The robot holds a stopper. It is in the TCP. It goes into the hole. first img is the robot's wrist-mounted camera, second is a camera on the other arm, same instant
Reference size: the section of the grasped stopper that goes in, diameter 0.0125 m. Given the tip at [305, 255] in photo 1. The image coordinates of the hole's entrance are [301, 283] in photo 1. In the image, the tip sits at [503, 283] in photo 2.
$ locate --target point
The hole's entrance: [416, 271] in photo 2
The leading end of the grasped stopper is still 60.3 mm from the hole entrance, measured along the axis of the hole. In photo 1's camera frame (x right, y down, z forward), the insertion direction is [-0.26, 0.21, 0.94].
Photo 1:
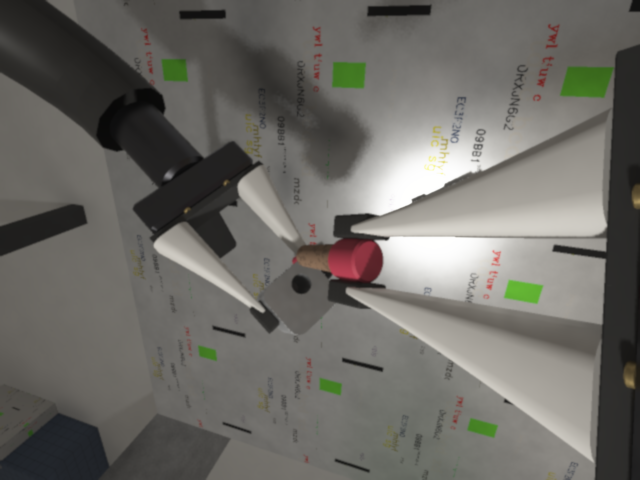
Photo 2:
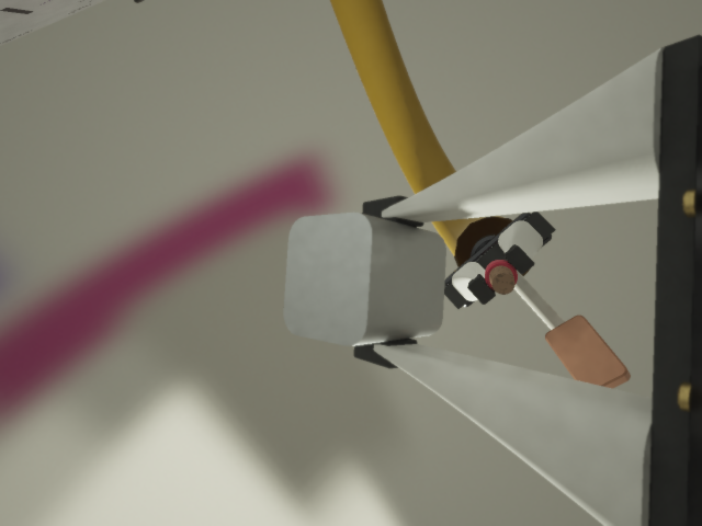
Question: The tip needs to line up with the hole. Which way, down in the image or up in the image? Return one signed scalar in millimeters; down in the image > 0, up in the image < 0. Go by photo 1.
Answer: 8
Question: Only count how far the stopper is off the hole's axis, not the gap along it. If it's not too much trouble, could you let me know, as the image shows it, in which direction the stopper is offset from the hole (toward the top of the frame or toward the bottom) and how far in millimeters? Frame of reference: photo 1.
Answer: Toward the top of the frame, 8 mm
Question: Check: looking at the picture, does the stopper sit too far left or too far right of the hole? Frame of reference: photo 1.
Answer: Too far left
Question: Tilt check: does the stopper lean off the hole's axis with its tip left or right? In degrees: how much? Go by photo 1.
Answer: 21° left
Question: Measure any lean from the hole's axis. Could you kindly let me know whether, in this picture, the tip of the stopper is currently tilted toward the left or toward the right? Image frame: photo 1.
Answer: The tip is tilted toward the left.
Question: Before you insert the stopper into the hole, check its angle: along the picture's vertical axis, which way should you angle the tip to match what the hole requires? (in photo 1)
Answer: Down
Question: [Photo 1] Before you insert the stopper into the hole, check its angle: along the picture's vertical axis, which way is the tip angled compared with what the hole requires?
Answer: Up
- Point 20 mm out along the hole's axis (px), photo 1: [308, 280]
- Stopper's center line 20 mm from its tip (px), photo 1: [330, 257]
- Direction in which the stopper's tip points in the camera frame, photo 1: [-0.59, -0.01, 0.81]
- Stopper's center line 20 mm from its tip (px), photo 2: [501, 278]
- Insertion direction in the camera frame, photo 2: [-0.66, -0.07, -0.75]
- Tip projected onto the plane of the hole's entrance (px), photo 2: [445, 279]
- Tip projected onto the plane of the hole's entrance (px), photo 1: [285, 271]
